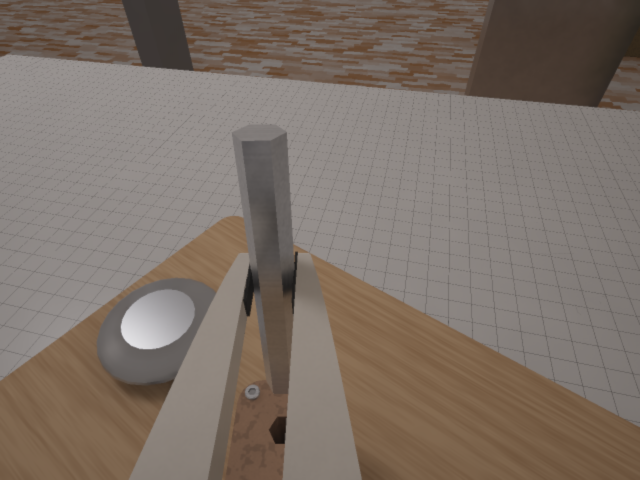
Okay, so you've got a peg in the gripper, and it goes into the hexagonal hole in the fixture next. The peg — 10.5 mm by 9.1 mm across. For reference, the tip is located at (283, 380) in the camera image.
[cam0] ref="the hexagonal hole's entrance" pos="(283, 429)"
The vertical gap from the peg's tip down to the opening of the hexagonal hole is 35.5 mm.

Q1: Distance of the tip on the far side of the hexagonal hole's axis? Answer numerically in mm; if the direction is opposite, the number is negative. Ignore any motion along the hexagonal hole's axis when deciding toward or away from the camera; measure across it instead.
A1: 1.0
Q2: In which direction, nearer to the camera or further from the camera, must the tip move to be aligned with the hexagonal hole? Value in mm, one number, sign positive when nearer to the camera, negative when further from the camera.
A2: 1.0
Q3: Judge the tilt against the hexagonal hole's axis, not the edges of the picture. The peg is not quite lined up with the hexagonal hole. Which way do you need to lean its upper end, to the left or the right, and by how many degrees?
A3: To the left, 2.2°
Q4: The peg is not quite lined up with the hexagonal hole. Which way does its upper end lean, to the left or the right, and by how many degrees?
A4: To the right, 2.2°
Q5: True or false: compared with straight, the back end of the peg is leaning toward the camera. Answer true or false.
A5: false
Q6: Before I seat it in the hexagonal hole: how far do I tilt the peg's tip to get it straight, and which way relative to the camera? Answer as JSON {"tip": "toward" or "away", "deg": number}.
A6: {"tip": "away", "deg": 9.4}
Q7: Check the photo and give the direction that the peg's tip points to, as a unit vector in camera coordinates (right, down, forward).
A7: [0.01, 0.82, 0.58]
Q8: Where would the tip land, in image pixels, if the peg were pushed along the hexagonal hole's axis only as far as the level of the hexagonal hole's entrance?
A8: (290, 425)
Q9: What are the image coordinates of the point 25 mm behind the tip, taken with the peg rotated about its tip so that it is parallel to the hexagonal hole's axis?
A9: (276, 335)
